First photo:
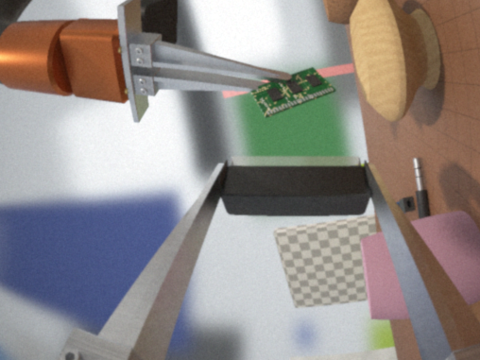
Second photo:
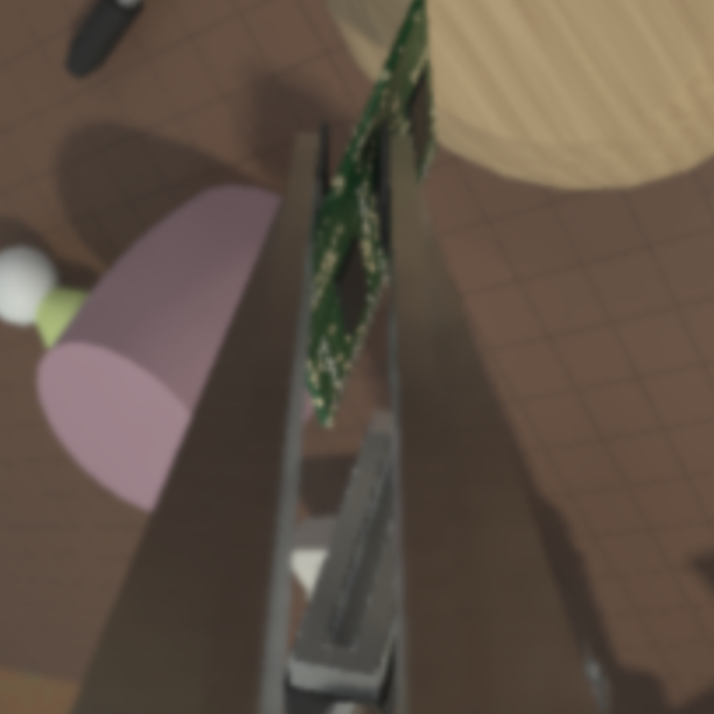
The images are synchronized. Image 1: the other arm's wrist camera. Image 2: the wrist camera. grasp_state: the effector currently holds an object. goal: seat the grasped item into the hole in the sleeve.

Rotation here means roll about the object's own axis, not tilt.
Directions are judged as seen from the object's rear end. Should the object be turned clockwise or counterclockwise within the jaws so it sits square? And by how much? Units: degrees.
Counterclockwise, 18 deg
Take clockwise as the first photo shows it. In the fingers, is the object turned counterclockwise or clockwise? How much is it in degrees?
Counterclockwise, 18 deg
